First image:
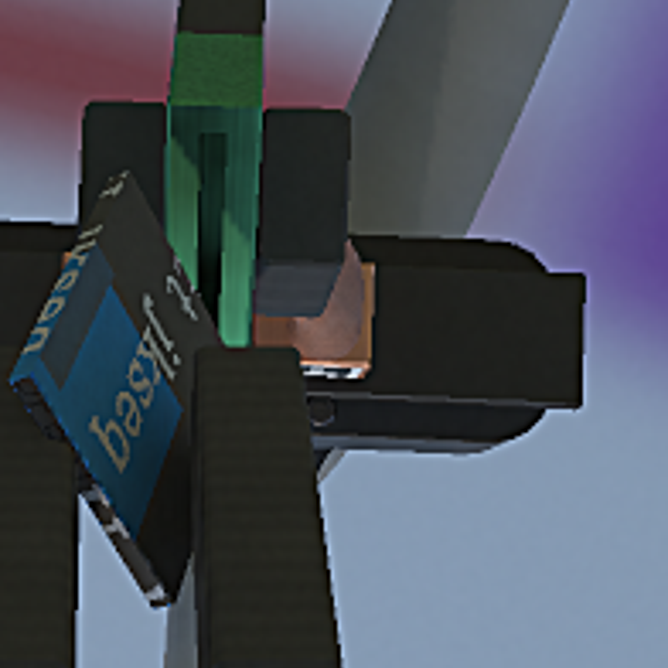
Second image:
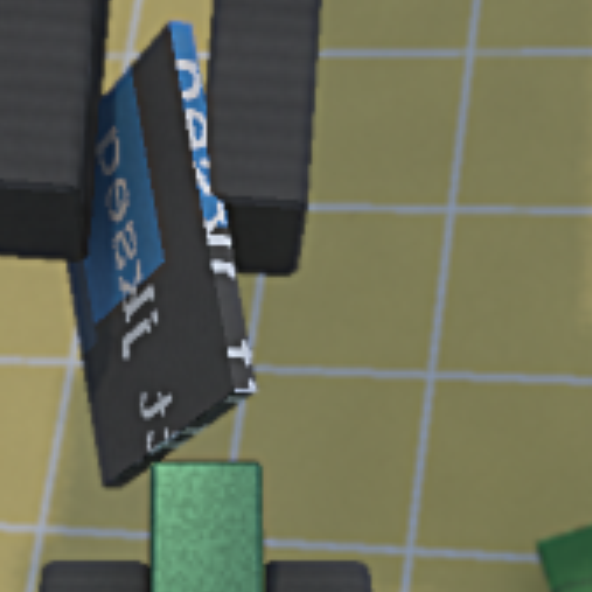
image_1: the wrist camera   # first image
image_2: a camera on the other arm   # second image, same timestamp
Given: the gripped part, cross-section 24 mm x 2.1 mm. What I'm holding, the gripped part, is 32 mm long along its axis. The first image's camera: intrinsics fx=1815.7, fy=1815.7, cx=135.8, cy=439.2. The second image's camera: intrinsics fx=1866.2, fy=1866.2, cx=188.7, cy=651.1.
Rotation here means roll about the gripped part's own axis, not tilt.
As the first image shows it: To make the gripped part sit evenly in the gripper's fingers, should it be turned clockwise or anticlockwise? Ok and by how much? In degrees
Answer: clockwise, 28.3°
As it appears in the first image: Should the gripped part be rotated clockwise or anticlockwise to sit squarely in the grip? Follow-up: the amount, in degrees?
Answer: clockwise, 28.3°
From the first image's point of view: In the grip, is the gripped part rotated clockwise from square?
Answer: no
